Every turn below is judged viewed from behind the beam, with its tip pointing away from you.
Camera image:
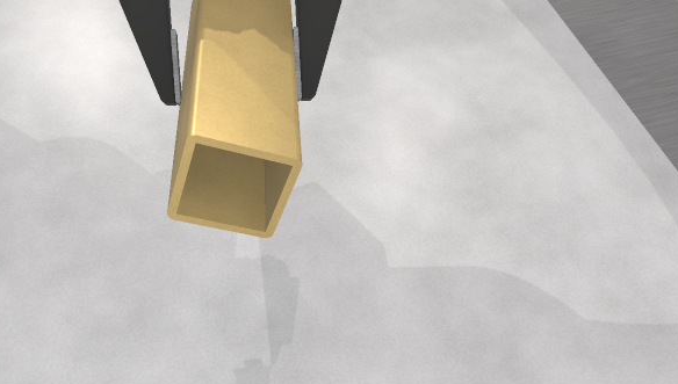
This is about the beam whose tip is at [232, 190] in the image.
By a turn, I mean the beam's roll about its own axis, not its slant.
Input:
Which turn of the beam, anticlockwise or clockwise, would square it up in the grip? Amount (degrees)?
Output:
clockwise, 17 degrees
